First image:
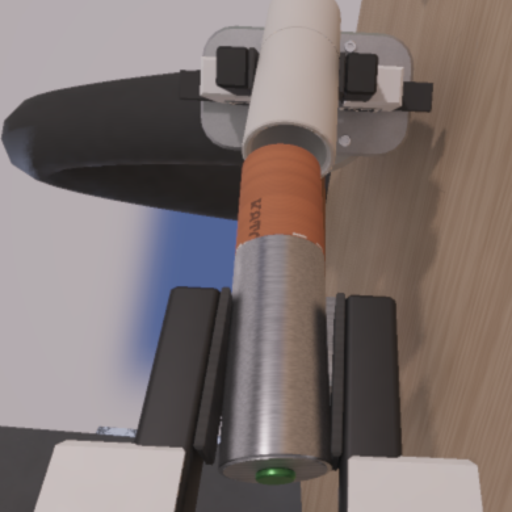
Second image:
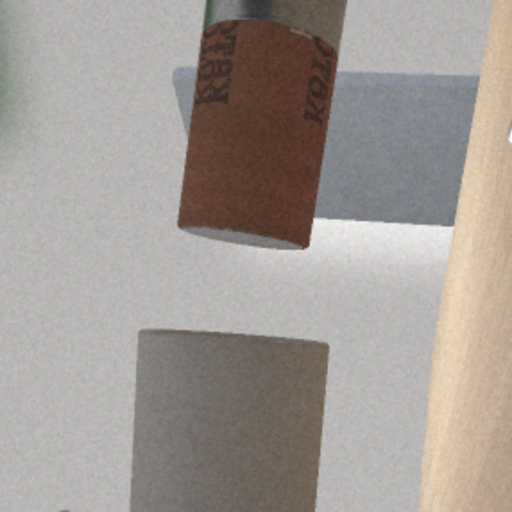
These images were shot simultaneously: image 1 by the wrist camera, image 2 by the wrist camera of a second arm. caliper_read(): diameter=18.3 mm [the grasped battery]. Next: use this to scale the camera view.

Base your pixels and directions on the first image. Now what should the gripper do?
Swing the grasped battery's back end 4 degrees left, pivoting on its tip. Move the grasped battery 0.13 cm right and 0.83 cm away from the camera. Then push it straight in.
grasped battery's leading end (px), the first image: [281, 170]
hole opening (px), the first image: [288, 155]
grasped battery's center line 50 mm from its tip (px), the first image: [277, 379]
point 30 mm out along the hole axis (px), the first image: [277, 251]
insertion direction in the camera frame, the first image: [0.04, -0.78, 0.62]
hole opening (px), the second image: [234, 335]
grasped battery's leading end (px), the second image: [243, 239]
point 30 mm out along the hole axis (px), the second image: [251, 91]
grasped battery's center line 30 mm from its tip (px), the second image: [275, 9]
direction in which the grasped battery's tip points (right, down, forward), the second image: [-0.15, 0.98, 0.15]
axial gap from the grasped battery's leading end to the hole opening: 1.30 cm
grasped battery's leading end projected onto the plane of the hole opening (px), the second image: [236, 334]
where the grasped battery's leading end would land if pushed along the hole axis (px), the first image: [286, 132]

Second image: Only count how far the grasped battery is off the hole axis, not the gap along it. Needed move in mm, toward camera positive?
8.4 mm

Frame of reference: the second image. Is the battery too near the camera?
No

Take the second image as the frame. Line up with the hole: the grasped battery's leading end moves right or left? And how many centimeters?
left, 0.02 cm
